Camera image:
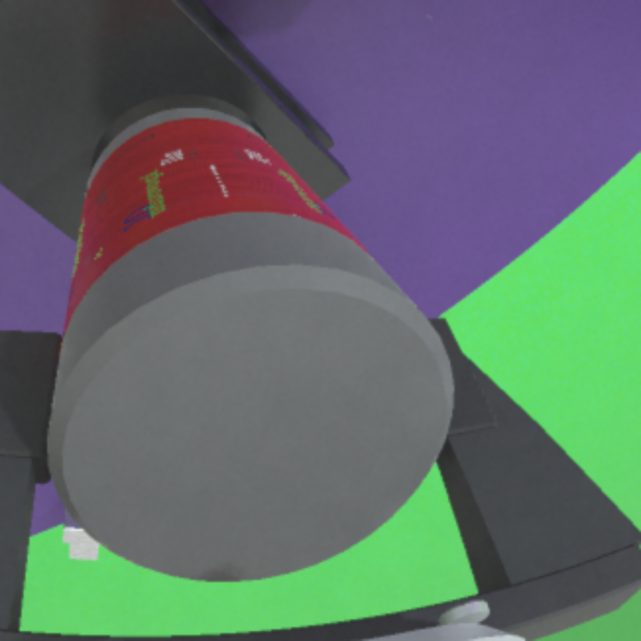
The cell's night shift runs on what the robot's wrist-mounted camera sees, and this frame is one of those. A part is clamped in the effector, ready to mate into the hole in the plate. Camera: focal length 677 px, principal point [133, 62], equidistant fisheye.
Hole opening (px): [182, 174]
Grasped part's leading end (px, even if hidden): [187, 206]
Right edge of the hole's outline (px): [272, 164]
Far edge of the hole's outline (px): [189, 242]
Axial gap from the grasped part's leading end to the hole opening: 25.5 mm
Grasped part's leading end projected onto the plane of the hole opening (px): [181, 152]

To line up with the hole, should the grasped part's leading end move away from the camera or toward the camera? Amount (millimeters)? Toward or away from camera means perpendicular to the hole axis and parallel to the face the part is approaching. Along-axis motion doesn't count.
Away, 7.7 mm

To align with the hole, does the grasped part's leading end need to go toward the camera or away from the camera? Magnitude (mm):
Away, 7.7 mm

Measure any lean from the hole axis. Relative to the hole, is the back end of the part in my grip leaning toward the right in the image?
Yes

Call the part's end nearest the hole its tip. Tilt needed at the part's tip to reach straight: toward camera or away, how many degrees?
Toward, 18.5°
